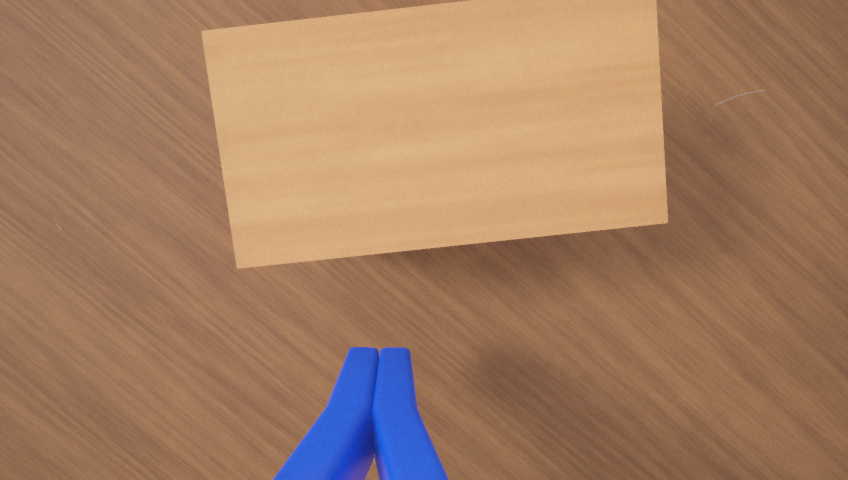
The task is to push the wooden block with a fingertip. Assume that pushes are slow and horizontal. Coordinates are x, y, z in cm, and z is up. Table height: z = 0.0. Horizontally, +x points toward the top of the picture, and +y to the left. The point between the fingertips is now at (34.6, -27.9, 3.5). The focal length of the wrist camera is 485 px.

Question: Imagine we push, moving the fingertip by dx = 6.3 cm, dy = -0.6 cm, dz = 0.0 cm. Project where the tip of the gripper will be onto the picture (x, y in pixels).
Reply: (404, 94)

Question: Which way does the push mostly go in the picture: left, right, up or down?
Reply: up

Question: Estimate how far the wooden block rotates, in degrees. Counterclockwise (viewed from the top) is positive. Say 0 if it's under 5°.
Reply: -32
